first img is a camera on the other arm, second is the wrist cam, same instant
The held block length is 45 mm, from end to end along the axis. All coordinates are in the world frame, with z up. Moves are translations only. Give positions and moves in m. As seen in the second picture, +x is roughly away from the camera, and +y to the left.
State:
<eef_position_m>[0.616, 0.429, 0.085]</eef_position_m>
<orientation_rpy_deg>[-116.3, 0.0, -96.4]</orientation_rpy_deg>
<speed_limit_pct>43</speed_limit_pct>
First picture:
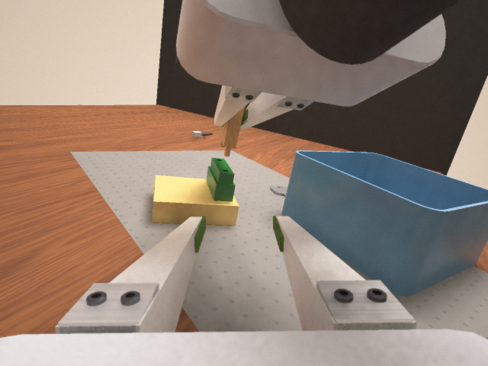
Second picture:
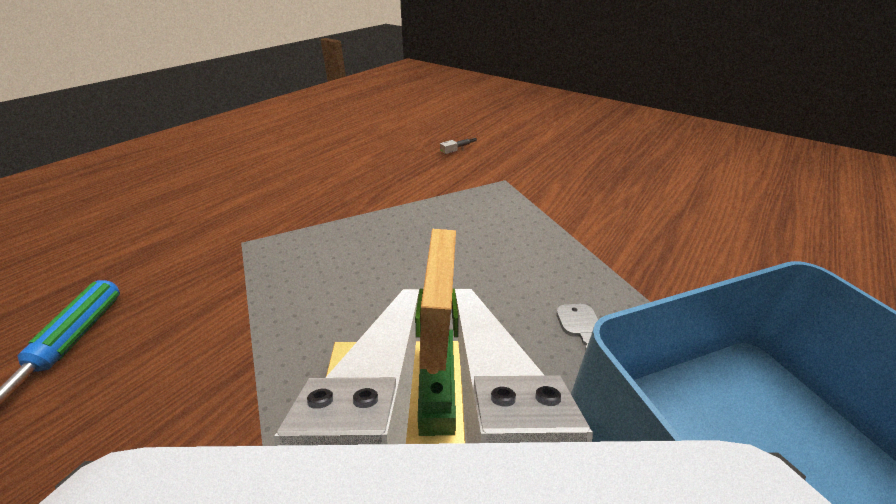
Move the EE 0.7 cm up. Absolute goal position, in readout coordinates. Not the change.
[0.616, 0.429, 0.092]
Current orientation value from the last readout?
[-116.3, 0.0, -96.4]
